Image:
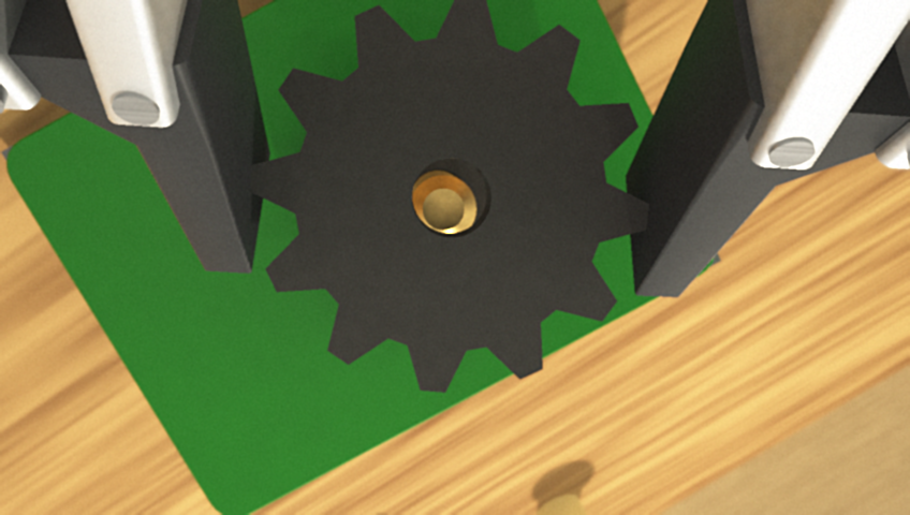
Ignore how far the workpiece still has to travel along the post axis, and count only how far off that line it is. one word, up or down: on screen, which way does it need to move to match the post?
down

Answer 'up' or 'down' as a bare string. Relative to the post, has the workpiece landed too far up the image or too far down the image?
up

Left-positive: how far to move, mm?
0.8 mm

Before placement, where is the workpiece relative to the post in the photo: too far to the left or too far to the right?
It's too far to the right.

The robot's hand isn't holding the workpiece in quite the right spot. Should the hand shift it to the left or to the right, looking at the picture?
It should shift it to the left.
